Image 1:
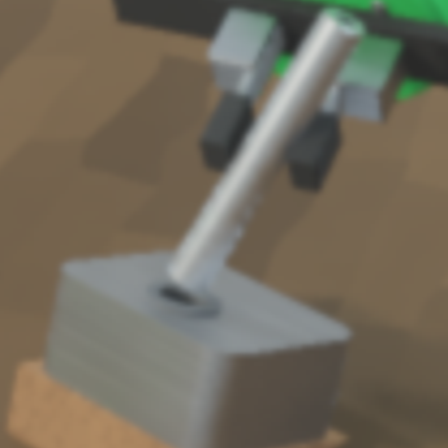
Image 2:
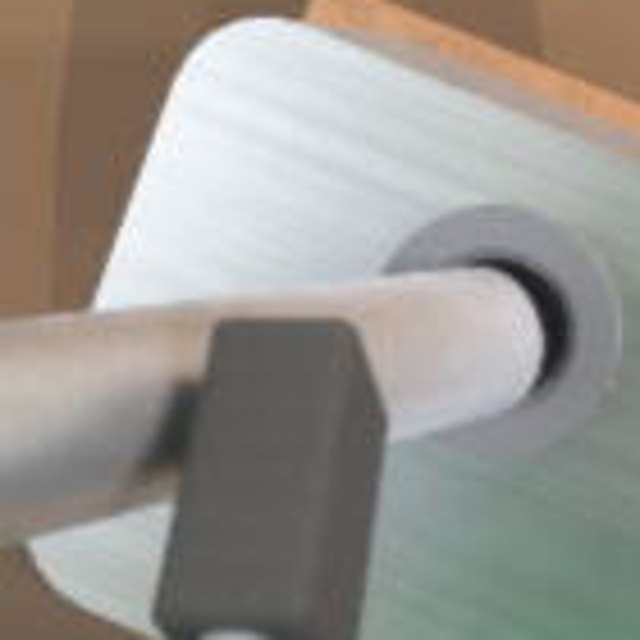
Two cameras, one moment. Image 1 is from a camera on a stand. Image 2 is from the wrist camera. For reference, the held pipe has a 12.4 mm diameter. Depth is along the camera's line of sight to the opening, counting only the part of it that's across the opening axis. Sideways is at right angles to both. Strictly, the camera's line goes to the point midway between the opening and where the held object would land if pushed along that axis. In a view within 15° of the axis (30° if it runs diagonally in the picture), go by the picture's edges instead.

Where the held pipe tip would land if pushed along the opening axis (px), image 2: (491, 332)
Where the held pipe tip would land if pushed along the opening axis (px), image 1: (184, 296)
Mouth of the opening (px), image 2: (492, 332)
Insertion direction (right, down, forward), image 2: [0.09, -0.09, 0.99]
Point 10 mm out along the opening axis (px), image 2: (463, 350)
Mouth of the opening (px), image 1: (184, 296)
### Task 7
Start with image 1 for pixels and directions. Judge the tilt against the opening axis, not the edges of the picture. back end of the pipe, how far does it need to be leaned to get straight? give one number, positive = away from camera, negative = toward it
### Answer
+8°
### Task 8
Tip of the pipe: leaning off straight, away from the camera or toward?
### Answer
Away
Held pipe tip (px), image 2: (476, 341)
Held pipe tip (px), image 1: (188, 278)
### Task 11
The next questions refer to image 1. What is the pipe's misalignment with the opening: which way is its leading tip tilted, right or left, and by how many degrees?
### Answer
Left, 18 degrees
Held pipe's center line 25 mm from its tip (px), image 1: (231, 206)
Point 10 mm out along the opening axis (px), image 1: (191, 262)
